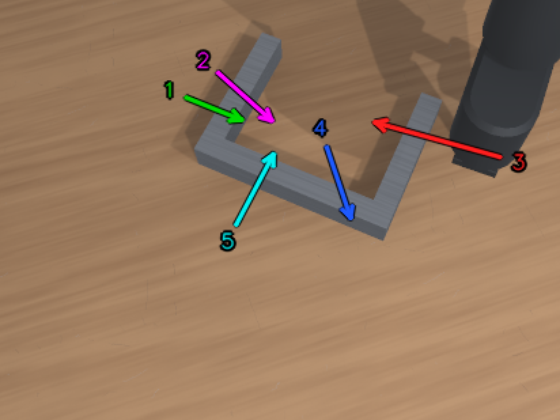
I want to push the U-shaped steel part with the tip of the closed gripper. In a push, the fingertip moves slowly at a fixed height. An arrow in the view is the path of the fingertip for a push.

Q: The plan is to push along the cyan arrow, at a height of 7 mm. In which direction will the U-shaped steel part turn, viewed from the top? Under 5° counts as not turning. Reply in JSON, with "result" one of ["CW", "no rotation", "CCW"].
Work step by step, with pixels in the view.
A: The push goes from [236, 224] to [273, 154].
In the view, it goes mostly up.
The center of mass is at [311, 149].
The push's line passes left of the center of mass.
Pushing up, left of the center of mass, turns it clockwise.
Answer: {"result": "CW"}
